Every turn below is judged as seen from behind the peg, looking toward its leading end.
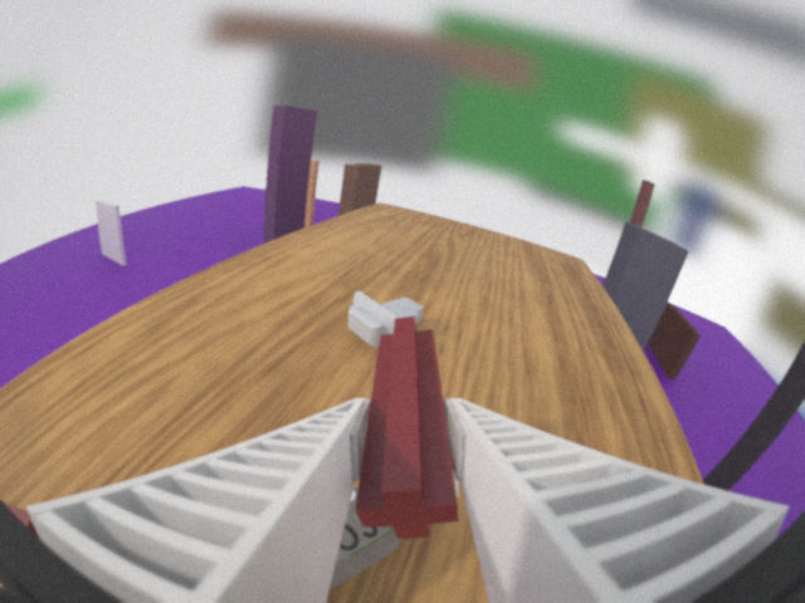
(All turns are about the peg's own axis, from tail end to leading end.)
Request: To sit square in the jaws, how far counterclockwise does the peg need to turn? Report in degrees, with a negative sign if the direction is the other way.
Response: -7
